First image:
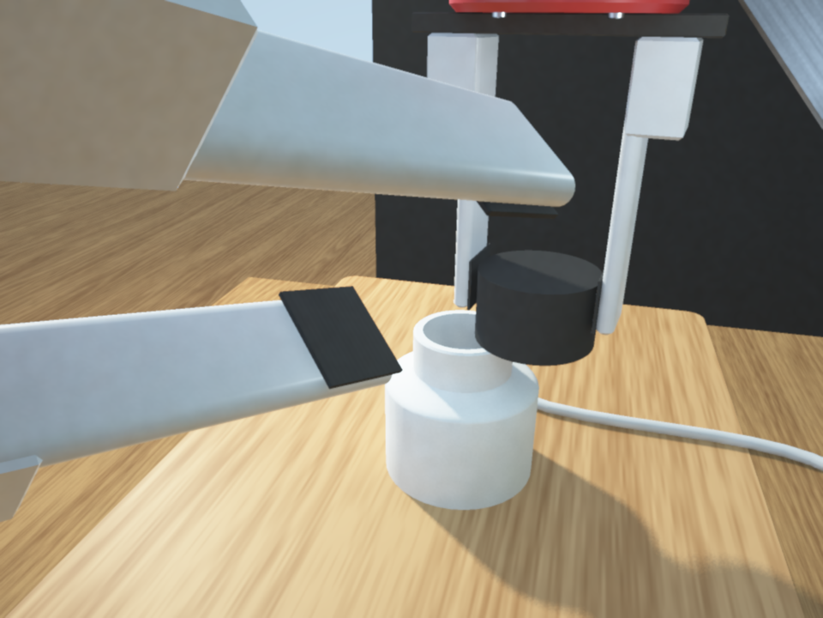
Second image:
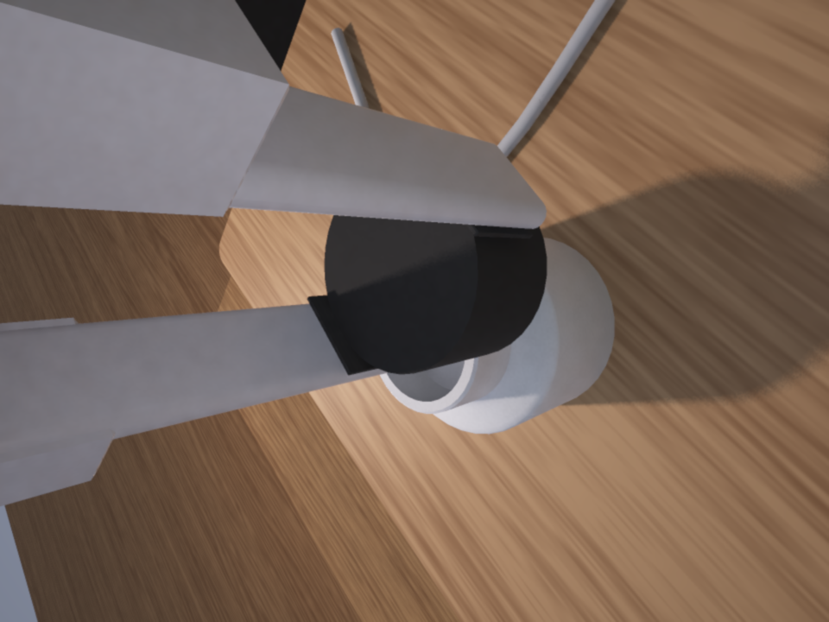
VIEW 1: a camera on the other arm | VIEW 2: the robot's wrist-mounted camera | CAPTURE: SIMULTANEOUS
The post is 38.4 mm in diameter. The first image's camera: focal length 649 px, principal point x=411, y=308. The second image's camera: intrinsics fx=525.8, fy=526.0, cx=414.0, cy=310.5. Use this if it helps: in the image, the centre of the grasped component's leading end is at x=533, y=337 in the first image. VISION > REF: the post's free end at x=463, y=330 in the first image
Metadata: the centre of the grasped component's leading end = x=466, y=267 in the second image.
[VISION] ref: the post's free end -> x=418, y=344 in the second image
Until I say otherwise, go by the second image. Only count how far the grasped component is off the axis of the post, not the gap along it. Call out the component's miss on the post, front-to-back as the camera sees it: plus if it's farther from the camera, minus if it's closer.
-19.0 mm
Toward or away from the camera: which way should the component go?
Away from the camera
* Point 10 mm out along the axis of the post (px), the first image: x=465, y=306
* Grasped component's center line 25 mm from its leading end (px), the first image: x=539, y=274
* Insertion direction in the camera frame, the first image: [-0.01, 0.91, 0.41]
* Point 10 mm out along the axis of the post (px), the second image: x=392, y=349
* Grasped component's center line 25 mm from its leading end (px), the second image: x=396, y=270
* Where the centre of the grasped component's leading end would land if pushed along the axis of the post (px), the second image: x=466, y=267
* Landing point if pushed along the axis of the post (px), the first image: x=533, y=337
